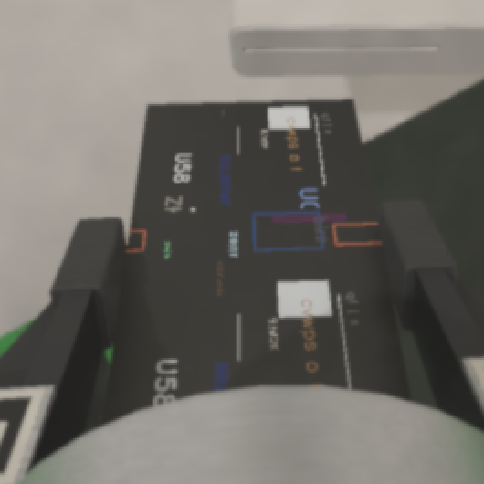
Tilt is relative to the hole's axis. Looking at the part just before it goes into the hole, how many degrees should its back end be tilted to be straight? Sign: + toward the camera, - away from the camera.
-26°
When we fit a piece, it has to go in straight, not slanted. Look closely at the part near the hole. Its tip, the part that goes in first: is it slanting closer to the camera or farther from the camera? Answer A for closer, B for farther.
B
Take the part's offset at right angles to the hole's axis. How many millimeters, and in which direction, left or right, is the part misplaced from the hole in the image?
25.1 mm, left
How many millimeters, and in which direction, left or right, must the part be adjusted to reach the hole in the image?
25.1 mm, right
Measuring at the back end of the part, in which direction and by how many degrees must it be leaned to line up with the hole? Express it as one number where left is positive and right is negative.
+3°
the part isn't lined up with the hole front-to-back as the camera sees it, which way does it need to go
back, away from the camera
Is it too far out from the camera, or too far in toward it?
Too far in toward the camera, 8.9 mm.
